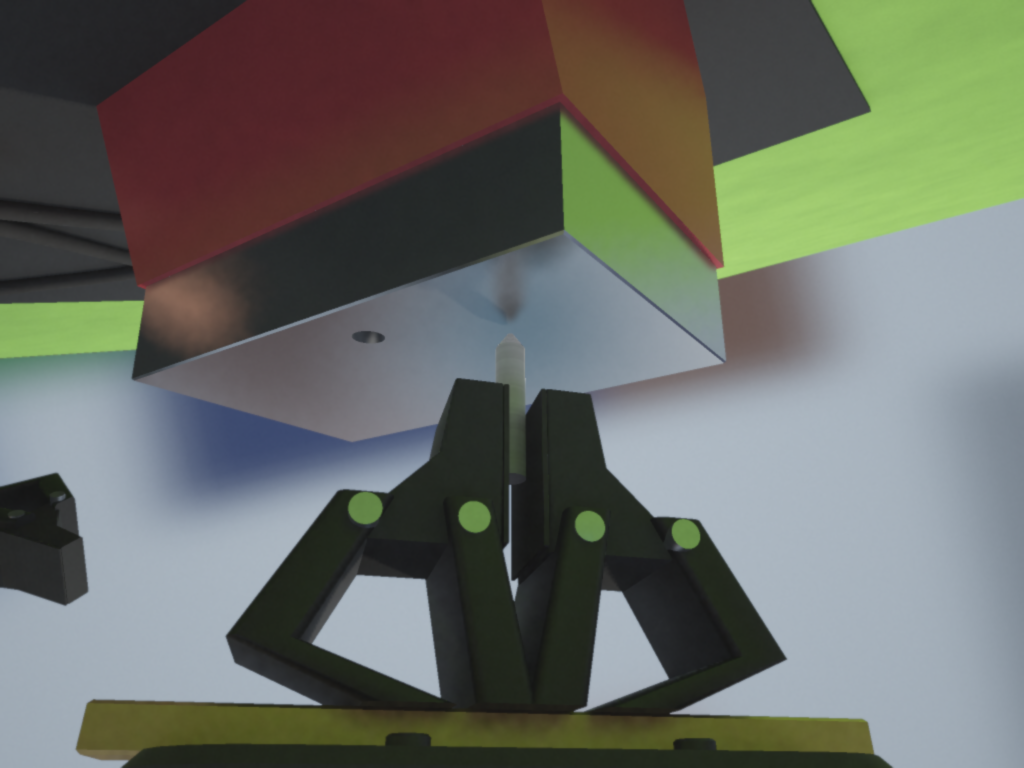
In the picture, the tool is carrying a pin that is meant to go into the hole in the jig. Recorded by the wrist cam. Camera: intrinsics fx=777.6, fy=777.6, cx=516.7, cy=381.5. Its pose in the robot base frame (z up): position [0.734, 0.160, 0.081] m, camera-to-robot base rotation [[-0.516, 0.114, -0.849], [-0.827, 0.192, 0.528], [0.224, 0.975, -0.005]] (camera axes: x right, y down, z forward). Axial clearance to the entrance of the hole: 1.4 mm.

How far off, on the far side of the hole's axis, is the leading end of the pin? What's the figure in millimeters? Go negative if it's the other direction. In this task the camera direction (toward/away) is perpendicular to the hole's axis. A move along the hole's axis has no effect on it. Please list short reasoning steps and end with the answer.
Tip at [510, 334], hole at [368, 337]
Gap along the axis ≈ 1.4 mm
Pushed straight in, it lands at [510, 327]
Its miss has a component of 13.7 px to the near side
Scale that way ≈ 2.11 px/mm
Offset = 13.7 / 2.11 = 6.5 mm
Final answer: -6.5

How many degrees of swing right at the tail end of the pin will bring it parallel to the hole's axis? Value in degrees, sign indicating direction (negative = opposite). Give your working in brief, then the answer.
Tip at [510, 334]
20 mm back along its center line: [510, 435]
If it were straight, that would be at [511, 442]
The difference has a component of 2.9 px left
At about 5.85 px/mm, that's 2.9 / 5.85 = 0.5 mm
Its tail end leans asin(0.5 / 20) = 1° that way, so its tip points right
Final answer: 1

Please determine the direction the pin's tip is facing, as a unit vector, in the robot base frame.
[-0.51, 0.09, -0.86]

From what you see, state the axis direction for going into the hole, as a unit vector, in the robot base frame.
[-0.38, 0.00, -0.92]

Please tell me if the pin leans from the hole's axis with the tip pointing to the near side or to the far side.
far side

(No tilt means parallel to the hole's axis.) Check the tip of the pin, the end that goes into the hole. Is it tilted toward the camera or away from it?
Away from it

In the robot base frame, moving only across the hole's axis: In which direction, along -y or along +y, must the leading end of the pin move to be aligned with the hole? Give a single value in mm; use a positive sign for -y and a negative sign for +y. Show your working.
Move right ≈ -25.8 mm, along [-0.60, -0.76, 0.25]
Move to the far side ≈ 6.5 mm, along [-0.71, 0.65, 0.29]
y: -25.8 × -0.76 + 6.5 × 0.65 = 23.8 mm
Final answer: -23.8

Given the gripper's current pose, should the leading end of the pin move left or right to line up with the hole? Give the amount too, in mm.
left, 25.8 mm

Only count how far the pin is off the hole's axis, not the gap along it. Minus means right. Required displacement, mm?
25.8 mm

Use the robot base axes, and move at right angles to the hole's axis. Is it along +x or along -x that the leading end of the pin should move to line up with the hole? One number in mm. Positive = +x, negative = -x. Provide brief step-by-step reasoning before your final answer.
Move right ≈ -25.8 mm, along [-0.60, -0.76, 0.25]
Move to the far side ≈ 6.5 mm, along [-0.71, 0.65, 0.29]
x: -25.8 × -0.6 + 6.5 × -0.71 = 10.9 mm
Final answer: 10.9
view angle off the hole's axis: 68°
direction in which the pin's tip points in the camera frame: [0.00, -0.88, 0.48]
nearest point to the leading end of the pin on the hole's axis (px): [368, 344]
